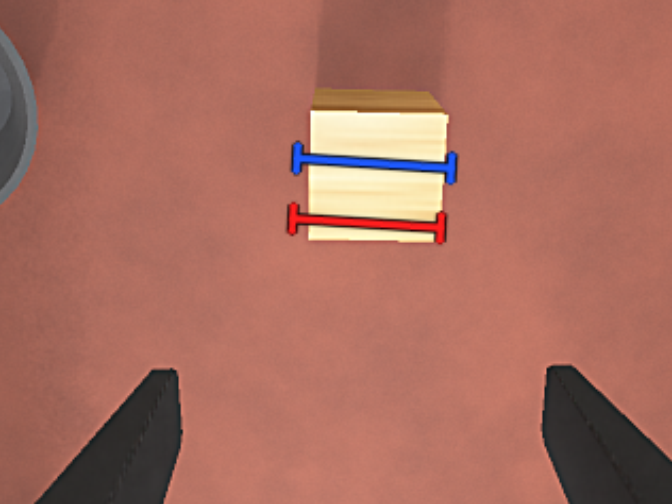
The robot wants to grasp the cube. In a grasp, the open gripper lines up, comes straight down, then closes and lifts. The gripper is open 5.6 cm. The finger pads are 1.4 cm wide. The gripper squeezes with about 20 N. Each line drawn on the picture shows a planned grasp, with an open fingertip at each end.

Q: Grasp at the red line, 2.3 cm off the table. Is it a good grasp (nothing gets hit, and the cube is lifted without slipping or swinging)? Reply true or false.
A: true
